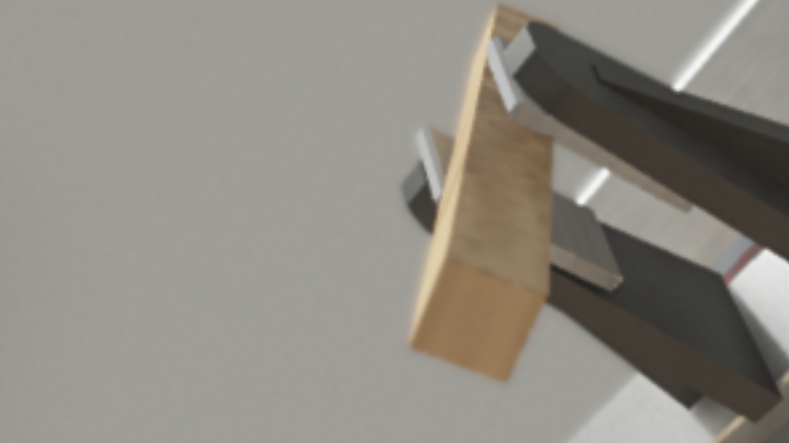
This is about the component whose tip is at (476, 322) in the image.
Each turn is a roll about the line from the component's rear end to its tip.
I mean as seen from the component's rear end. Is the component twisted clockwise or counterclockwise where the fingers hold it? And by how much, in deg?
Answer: 17° clockwise
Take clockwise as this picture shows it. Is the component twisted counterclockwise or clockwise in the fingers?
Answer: Counterclockwise
